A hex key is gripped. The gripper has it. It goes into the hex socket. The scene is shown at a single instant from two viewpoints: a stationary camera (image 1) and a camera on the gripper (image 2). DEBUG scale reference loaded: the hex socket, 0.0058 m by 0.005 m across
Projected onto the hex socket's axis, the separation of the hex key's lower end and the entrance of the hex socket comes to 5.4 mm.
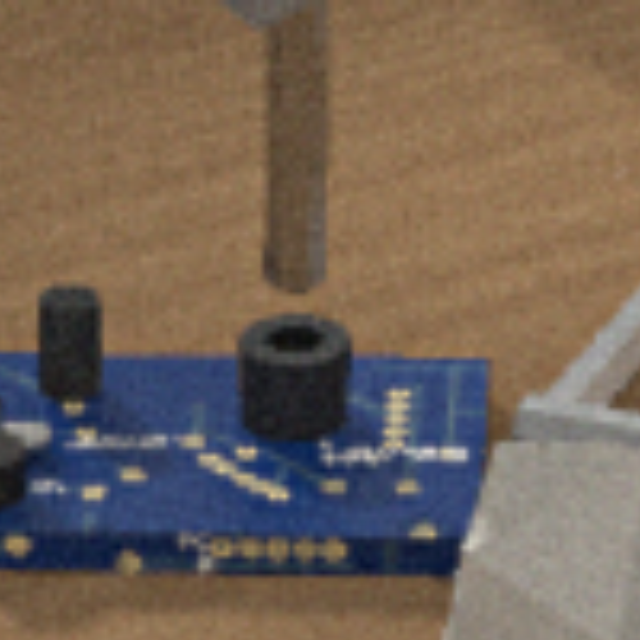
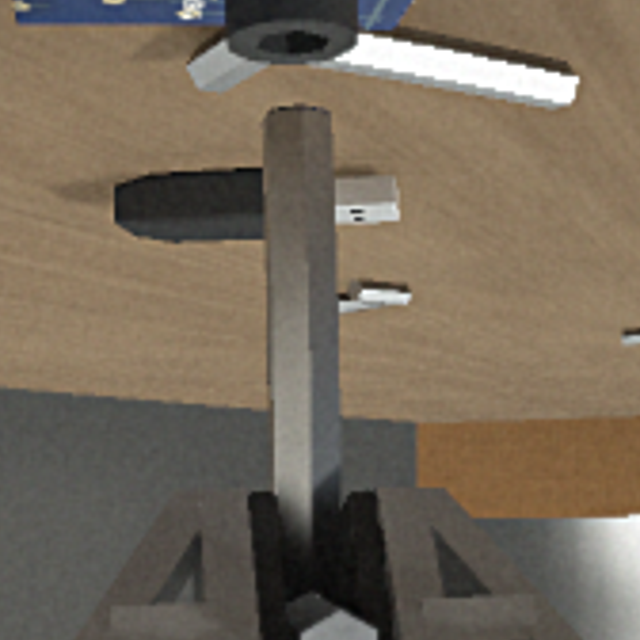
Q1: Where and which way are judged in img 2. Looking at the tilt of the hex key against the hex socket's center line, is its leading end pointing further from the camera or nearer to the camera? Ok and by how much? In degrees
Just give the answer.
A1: nearer, 1°
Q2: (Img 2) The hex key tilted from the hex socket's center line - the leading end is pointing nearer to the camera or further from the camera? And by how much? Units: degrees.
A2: nearer, 1°
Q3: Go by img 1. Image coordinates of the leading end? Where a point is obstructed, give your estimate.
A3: [294, 282]
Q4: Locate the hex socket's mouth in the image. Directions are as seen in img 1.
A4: [294, 339]
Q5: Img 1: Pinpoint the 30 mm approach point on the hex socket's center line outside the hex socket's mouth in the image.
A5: [295, 9]
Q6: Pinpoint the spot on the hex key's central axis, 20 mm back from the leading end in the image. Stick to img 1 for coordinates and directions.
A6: [297, 62]
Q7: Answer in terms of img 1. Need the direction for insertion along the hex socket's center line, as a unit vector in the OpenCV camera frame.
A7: [0.06, 0.78, 0.62]
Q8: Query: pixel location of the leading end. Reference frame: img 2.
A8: [296, 113]
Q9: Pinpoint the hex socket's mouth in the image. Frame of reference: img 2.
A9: [293, 43]
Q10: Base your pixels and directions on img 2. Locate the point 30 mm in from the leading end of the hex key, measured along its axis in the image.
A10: [304, 537]
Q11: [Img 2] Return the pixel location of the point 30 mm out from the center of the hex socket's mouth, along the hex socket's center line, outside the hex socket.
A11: [303, 460]
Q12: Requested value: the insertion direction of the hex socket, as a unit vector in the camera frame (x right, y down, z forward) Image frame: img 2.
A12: [0.00, -1.00, 0.09]
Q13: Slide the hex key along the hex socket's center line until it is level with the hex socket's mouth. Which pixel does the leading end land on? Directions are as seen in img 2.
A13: [293, 43]
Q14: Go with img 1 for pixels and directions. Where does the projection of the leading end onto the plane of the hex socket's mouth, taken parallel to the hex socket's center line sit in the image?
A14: [294, 339]
